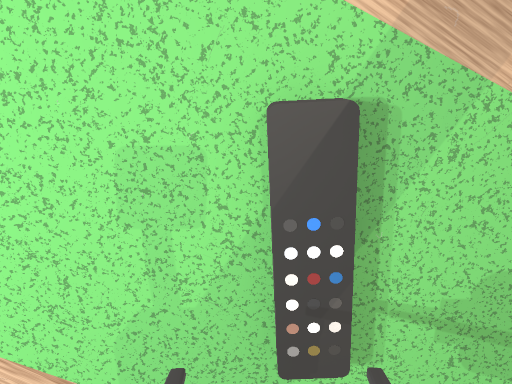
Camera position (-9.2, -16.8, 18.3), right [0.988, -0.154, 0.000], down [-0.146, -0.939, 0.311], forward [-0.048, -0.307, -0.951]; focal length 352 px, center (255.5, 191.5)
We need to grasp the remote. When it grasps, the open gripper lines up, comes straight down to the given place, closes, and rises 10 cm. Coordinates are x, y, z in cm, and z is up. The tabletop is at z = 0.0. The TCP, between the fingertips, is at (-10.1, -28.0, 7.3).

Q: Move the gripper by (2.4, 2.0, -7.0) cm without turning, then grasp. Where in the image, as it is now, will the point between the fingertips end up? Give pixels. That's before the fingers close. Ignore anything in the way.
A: (307, 240)

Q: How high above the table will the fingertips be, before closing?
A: 0.3 cm

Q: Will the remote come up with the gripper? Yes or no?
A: Yes

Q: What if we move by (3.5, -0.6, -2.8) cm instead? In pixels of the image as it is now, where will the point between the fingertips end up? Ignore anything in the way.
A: (347, 326)
